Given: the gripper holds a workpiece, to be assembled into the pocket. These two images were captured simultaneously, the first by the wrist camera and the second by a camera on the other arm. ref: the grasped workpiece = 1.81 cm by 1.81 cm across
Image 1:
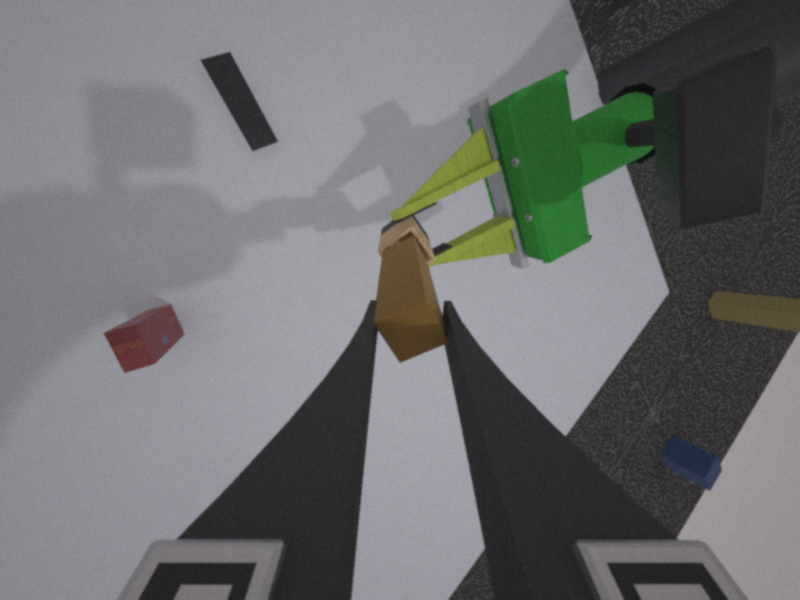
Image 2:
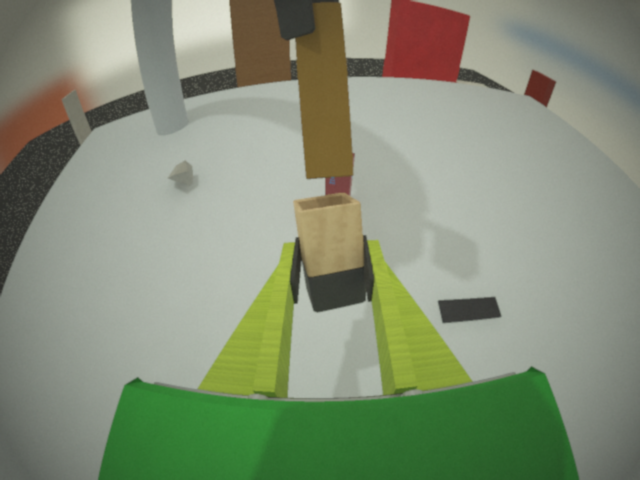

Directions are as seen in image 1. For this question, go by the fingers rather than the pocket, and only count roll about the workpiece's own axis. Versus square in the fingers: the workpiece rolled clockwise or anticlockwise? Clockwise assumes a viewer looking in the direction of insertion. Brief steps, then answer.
Across its tip, its midline runs from (391, 265) to (420, 251)
Square in the fingers, that would run from (389, 258) to (421, 258)
So it's rolled about 28° anticlockwise
So: Anticlockwise
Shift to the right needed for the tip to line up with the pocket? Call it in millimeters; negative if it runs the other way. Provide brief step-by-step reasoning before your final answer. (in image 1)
Tip at (405, 258), pocket at (406, 255)
Gap along the axis ≈ 10.8 mm
Pushed straight in, it lands at (405, 251)
Its miss has a component of 1.1 px to the left
Scale that way ≈ 1.76 px/mm
Offset = 1.1 / 1.76 = 0.6 mm
So: 0.6
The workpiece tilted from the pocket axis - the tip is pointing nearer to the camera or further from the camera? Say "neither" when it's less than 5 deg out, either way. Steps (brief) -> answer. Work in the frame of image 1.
If it were straight, the workpiece would be seen about 21° from end-on
It's seen about 19° from end-on
Its rear end leans 21 - 19 = 2° nearer to the camera, so its tip points further from the camera
So: neither
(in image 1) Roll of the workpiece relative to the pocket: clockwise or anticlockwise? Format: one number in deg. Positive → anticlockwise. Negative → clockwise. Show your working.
Across its tip, its midline runs from (391, 265) to (420, 251)
Matched to the pocket, that would run from (392, 267) to (418, 249)
So it's rolled about 9° clockwise
So: -9
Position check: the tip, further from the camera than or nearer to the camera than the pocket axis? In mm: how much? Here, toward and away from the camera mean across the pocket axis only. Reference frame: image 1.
Nearer, 2.7 mm
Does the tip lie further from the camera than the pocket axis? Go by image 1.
No
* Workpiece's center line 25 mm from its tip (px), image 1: (407, 276)
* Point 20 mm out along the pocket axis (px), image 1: (407, 269)
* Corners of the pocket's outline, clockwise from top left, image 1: (381, 252), (410, 231), (431, 259), (402, 278)
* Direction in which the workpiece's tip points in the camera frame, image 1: [-0.01, -0.46, 0.89]
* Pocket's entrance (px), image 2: (324, 200)
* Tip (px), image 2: (328, 174)
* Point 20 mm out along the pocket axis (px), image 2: (319, 153)
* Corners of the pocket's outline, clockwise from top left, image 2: (297, 200), (341, 193), (355, 202), (303, 209)
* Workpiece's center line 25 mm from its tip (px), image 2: (324, 113)
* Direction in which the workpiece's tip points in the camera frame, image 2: [0.07, 0.92, 0.37]
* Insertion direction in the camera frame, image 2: [0.10, 0.93, 0.36]
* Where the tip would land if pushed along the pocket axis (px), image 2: (330, 200)
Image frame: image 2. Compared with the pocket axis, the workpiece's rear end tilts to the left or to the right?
Right
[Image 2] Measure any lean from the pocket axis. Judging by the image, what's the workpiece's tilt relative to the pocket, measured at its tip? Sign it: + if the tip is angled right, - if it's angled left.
-2°
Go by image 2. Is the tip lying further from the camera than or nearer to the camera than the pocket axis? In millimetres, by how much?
Nearer, 0.4 mm
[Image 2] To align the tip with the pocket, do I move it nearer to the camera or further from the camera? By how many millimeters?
Further, 0.4 mm
